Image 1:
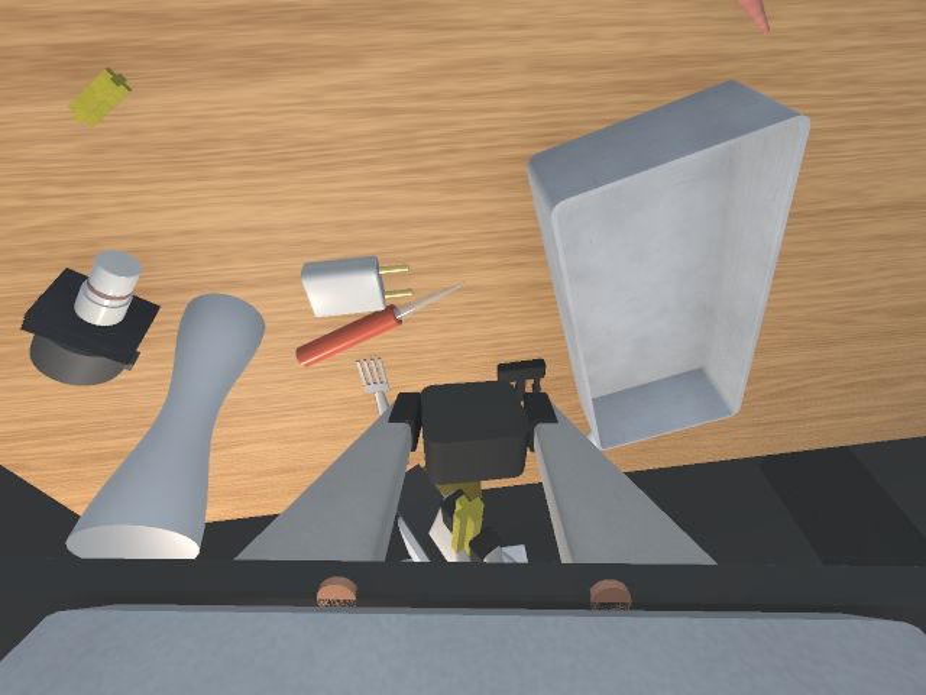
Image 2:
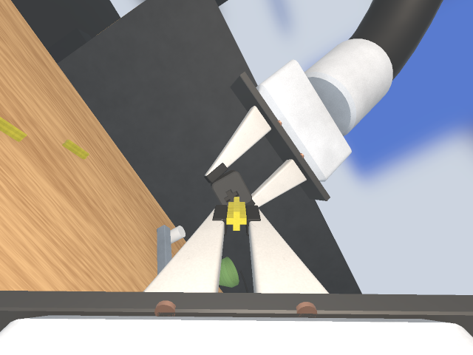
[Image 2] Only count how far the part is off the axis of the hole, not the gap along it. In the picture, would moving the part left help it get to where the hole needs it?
No
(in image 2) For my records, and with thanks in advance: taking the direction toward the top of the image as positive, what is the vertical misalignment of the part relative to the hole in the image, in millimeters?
+1 mm
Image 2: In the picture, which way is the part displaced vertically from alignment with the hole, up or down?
Up
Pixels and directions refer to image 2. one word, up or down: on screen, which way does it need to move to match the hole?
down
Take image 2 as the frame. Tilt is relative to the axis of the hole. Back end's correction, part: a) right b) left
a
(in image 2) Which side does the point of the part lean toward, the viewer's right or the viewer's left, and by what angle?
The viewer's right, 10°
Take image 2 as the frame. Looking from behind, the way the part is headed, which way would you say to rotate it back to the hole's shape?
Counterclockwise.
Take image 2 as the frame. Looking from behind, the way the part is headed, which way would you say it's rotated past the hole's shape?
Clockwise.
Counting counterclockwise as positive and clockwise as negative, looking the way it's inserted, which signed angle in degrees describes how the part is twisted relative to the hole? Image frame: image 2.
-29°
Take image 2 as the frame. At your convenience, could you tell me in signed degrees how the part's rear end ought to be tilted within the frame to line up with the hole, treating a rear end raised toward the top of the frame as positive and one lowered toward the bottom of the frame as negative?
+6°
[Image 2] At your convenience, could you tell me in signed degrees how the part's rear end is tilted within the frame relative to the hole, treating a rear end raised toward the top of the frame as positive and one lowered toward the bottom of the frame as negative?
-6°
